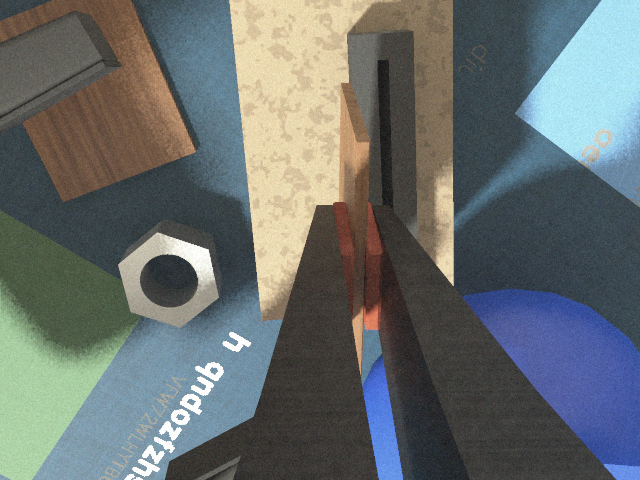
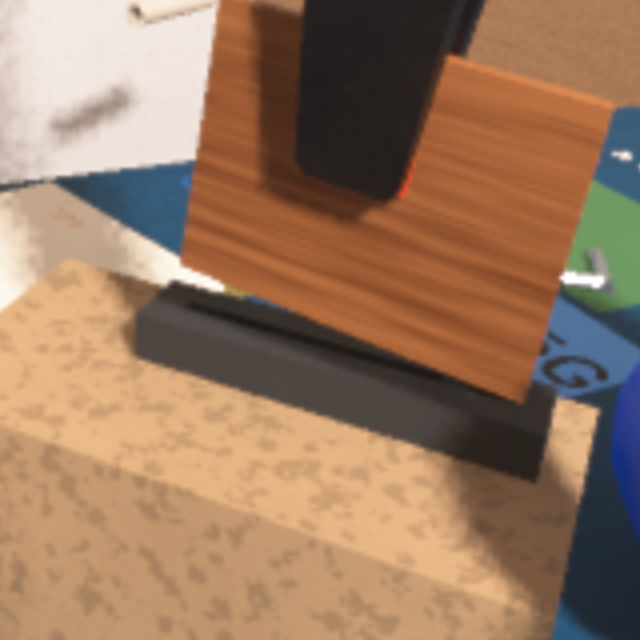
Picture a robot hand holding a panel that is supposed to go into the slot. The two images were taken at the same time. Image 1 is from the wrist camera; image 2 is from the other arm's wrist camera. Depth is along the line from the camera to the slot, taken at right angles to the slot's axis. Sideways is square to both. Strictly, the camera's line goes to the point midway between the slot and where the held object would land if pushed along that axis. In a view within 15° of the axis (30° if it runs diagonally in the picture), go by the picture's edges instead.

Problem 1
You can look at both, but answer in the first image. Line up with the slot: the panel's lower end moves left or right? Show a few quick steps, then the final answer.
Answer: Leading end at [343, 202], slot at [386, 176]
Gap along the axis ≈ 9.8 mm
Pushed straight in, it lands at [339, 190]
Its miss has a component of 49.0 px left
Scale that way ≈ 4.48 px/mm
Offset = 49.0 / 4.48 = 10.9 mm
Answer: right
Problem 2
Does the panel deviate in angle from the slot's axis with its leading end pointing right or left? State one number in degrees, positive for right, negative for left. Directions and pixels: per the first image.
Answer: 4
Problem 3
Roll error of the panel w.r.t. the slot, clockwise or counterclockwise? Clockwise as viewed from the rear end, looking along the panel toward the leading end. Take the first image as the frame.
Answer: clockwise
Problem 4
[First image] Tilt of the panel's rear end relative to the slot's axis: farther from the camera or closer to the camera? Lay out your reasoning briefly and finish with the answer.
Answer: Leading end at [343, 202]
30 mm back along its center line: [353, 264]
If it were straight, that would be at [358, 250]
The difference has a component of 10.4 px farther from the camera
At about 5.44 px/mm, that's 10.4 / 5.44 = 1.9 mm
Its rear end leans asin(1.9 / 30) = 4° that way, so its leading end points closer to the camera
Answer: farther
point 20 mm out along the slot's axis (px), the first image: [401, 200]
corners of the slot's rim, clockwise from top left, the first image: [377, 60], [388, 59], [395, 280], [385, 281]
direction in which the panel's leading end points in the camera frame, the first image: [-0.03, -0.40, 0.91]
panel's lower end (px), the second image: [342, 328]
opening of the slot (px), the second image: [340, 349]
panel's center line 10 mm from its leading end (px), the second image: [356, 265]
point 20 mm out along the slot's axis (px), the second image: [356, 227]
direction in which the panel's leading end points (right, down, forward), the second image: [-0.13, 0.91, 0.40]
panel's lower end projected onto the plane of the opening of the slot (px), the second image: [334, 389]
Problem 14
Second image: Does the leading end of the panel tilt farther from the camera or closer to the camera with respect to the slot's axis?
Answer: farther
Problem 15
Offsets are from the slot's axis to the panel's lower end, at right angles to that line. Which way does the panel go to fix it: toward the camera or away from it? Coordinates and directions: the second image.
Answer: Away from the camera, 11.1 mm.
